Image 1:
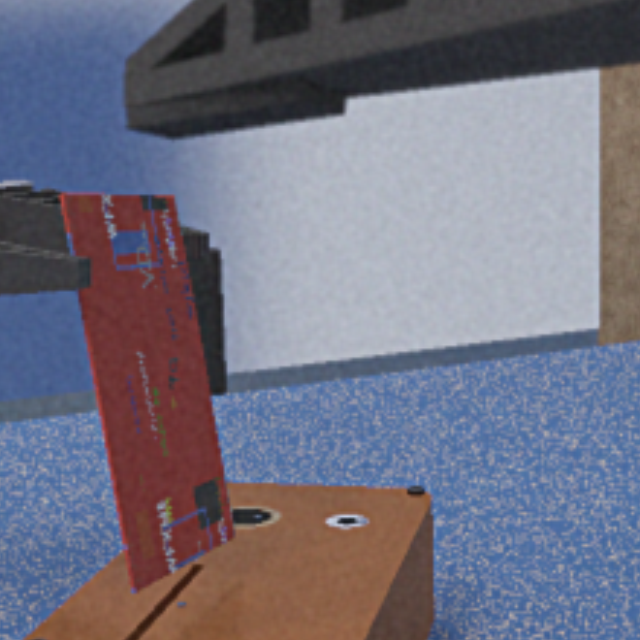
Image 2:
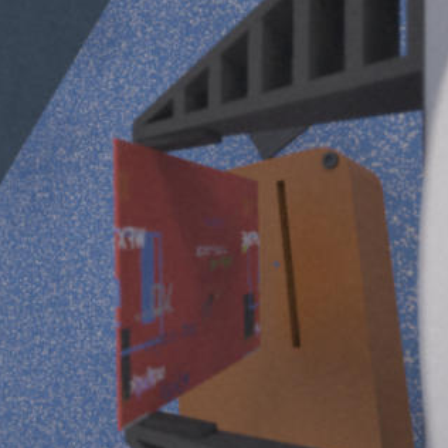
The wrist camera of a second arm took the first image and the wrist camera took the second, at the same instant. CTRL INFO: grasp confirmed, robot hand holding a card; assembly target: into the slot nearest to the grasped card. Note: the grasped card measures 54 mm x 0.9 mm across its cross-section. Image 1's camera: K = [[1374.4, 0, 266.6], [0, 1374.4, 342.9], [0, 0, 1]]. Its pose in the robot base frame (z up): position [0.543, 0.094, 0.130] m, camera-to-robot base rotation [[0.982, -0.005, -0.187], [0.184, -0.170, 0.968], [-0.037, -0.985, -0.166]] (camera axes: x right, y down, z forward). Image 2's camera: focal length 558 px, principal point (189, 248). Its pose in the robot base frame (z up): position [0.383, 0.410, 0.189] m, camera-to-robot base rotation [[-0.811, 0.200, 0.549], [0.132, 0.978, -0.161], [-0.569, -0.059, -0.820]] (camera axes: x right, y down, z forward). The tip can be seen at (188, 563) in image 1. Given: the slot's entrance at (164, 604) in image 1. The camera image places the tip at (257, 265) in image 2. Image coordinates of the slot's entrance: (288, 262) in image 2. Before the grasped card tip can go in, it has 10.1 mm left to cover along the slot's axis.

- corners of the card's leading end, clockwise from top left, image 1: (134, 592), (230, 538), (233, 538), (138, 591)
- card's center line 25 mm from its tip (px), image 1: (168, 456)
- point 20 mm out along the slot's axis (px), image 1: (159, 521)
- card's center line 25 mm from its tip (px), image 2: (231, 268)
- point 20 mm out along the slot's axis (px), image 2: (260, 260)
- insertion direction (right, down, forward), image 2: [0.57, 0.06, 0.82]
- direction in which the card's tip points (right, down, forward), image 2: [0.41, -0.02, 0.91]
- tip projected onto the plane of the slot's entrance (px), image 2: (271, 266)
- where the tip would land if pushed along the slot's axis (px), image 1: (190, 604)

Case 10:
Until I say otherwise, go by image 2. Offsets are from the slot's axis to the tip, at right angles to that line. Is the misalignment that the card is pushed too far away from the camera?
Yes

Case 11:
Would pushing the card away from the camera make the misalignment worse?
Yes

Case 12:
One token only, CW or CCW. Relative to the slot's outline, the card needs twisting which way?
CCW

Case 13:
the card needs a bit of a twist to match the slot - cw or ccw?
ccw

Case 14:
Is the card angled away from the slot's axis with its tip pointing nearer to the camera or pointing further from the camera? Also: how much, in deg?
11° further

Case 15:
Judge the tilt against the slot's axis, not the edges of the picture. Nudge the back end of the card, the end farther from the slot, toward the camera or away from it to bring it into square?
Away from it

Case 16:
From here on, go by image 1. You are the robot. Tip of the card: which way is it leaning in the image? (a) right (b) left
a

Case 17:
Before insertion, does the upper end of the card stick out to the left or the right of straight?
left
